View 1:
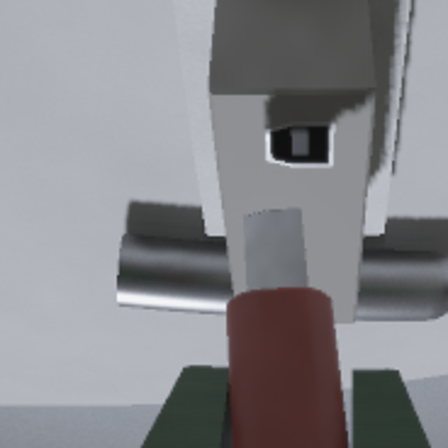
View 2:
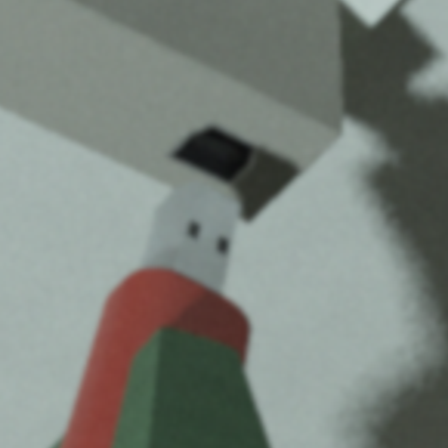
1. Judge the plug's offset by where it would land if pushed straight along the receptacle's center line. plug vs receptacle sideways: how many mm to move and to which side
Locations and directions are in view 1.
3.5 mm, right

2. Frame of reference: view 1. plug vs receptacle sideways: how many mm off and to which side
3.5 mm, left

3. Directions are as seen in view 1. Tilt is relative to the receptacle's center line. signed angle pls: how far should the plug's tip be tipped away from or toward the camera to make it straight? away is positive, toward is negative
+5°

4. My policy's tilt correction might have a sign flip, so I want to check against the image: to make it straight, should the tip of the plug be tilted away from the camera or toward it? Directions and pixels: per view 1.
The tip should be tilted away from the camera.

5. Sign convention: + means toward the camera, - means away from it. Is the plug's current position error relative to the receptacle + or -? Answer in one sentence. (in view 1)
The error is -.

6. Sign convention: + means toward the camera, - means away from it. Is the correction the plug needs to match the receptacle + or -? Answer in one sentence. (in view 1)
The correction is +.

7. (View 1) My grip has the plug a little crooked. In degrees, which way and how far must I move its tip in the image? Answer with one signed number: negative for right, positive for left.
-4°
